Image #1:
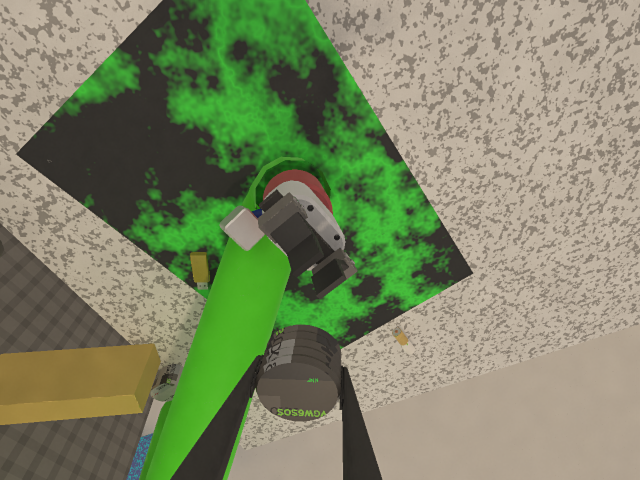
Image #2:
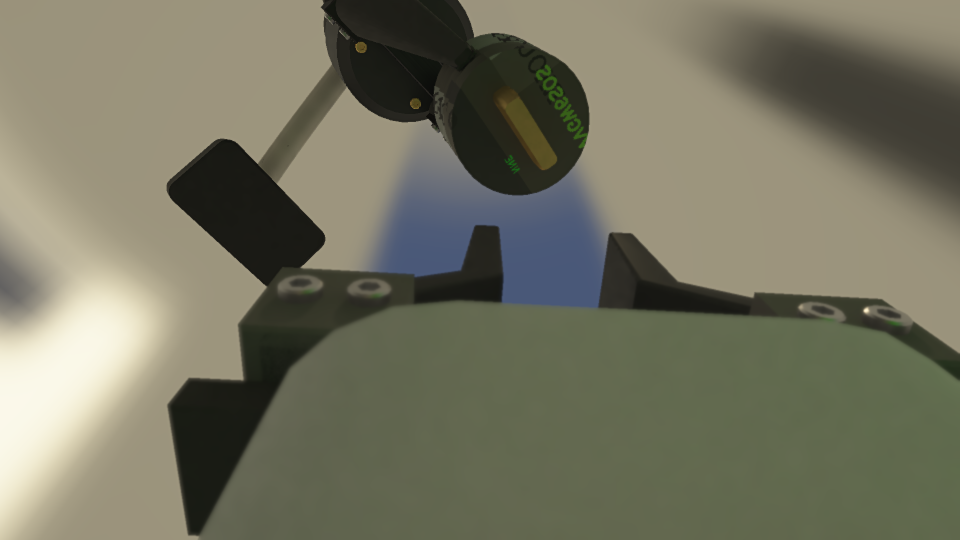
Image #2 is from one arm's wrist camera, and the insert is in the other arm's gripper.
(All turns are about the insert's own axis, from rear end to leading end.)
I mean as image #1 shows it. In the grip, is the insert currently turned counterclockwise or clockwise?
Counterclockwise
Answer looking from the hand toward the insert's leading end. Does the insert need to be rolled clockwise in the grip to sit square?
Yes
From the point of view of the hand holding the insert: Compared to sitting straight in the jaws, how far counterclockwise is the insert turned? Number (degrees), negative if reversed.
7
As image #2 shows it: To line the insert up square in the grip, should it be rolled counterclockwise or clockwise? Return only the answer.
Counterclockwise
